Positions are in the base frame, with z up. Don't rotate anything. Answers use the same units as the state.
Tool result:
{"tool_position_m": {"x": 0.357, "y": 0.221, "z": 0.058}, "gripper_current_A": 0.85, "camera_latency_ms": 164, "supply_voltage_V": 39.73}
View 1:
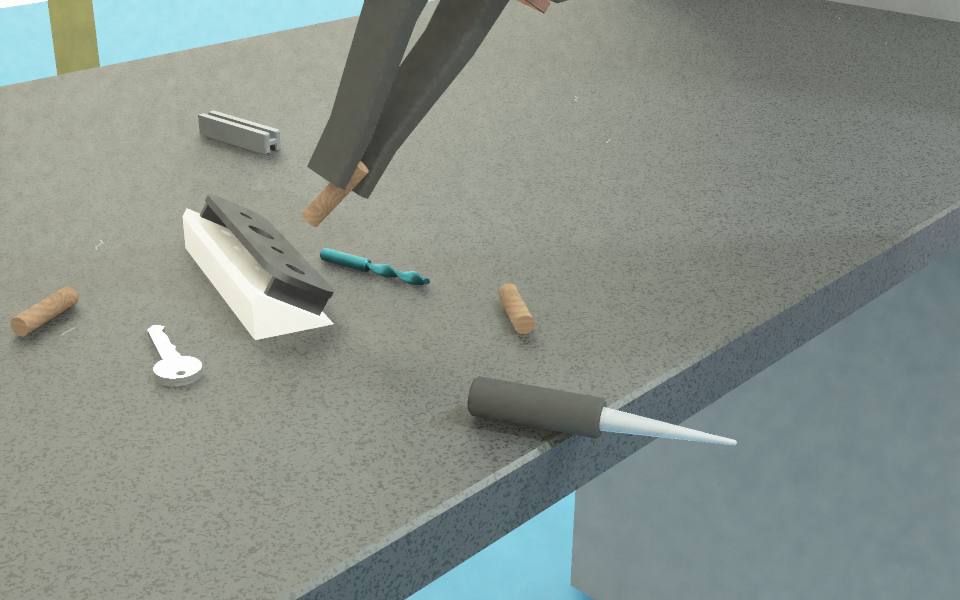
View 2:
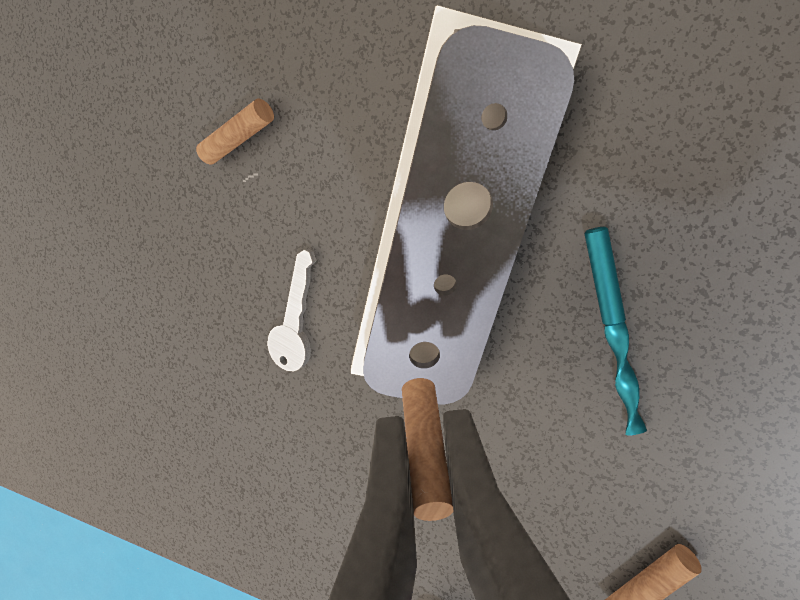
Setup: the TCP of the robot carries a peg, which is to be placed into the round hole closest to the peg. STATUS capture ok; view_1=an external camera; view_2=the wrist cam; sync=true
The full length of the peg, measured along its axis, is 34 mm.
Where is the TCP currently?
{"x": 0.357, "y": 0.221, "z": 0.058}

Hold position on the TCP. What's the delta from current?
{"x": 0.000, "y": 0.000, "z": 0.000}
